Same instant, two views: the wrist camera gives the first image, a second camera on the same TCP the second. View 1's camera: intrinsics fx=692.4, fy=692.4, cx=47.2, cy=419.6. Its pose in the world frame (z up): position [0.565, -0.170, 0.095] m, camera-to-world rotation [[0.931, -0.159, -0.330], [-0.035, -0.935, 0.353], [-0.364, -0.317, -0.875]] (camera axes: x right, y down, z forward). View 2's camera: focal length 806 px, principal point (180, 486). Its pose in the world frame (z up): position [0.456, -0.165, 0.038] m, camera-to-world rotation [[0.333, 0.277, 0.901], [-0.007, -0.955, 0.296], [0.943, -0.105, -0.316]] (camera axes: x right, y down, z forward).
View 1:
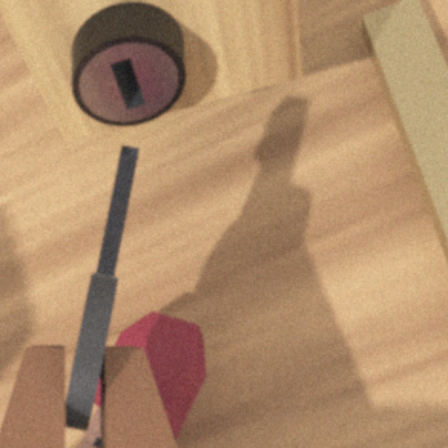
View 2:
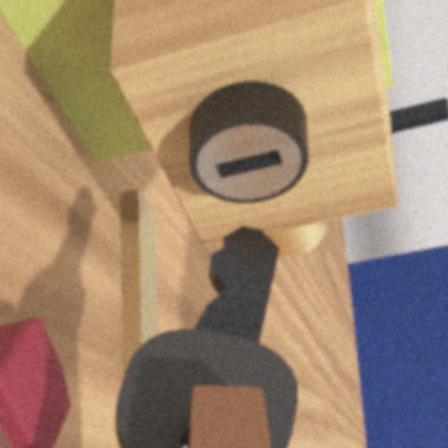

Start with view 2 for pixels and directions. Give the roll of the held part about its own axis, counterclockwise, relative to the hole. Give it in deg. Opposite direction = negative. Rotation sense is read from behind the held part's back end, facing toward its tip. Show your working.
Across its tip, its midline runs from (240, 232) to (259, 236)
Matched to the hole, that would run from (241, 235) to (259, 233)
So it's rolled about 22° clockwise
So: -22
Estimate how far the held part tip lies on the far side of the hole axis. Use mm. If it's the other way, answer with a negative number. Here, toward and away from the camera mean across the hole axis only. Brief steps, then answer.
View 2: tip at (250, 234), hole at (248, 164)
View 1: tip at (129, 151), hole at (128, 84)
Let g be the gap along the axis, d the offset away from view 2's camera, and s the offset to the right in view 2
s ≈ 0.0 mm
In view 2 it looks 9.1 mm out along the axis: 0.75 g + 0.66 d = 9.1
In view 1 it looks -0.2 mm across the axis (right is positive): 1.0 d + 0.01 s = -0.2
Solving: g = 12.3 mm, d = -0.2 mm
So: -0.2
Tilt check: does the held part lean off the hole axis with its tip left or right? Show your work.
Tip at (250, 234)
20 mm back along its center line: (223, 341)
If it were straight, that would be at (253, 363)
The difference has a component of 28.8 px left
At about 7.88 px/mm, that's 28.8 / 7.88 = 3.7 mm
Its back end leans asin(3.7 / 20) = 11° that way, so its tip points right
So: Right
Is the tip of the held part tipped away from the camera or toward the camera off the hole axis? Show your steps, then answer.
If it were straight, the held part would be seen about 53° from end-on
It's seen about 41° from end-on
Its back end leans 53 - 41 = 12° toward the camera, so its tip points away from the camera
So: Away
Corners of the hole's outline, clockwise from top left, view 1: (109, 63), (130, 57), (145, 104), (126, 109)
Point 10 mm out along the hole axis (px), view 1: (130, 138)
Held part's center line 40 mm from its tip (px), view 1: (76, 420)
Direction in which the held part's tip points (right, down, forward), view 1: [0.20, -0.97, 0.13]
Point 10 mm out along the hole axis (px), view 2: (250, 221)
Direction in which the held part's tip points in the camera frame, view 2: [0.21, -0.83, 0.51]
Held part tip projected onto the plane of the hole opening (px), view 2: (248, 163)
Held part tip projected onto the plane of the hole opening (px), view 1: (127, 85)
